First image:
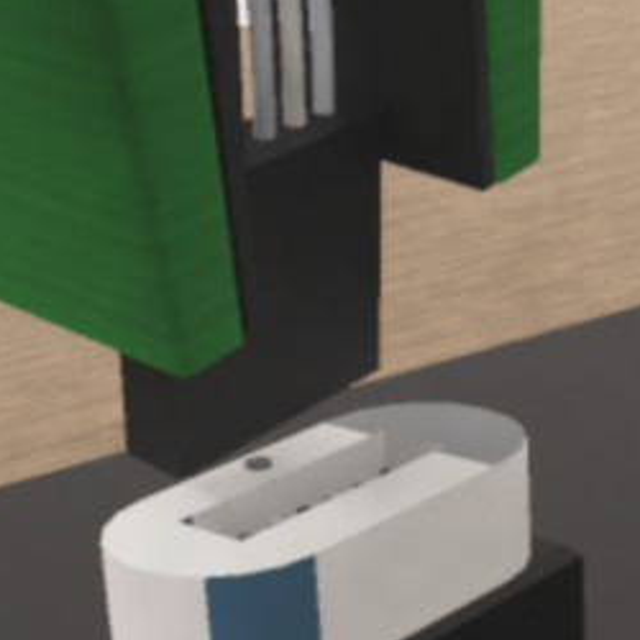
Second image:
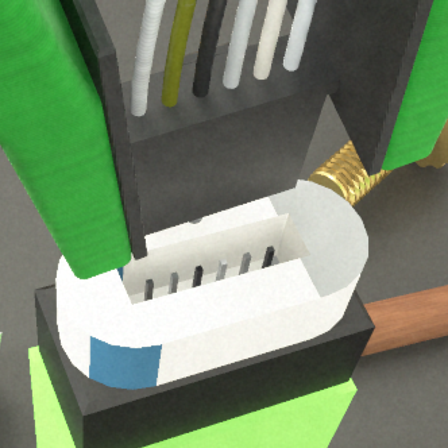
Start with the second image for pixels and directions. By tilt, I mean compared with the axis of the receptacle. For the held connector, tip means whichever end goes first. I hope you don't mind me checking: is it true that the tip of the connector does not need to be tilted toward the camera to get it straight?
No

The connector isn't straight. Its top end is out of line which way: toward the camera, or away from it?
toward

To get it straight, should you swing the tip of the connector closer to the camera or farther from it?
closer

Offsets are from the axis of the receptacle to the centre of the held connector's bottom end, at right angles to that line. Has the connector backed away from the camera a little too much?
Yes

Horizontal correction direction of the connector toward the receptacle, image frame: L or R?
R
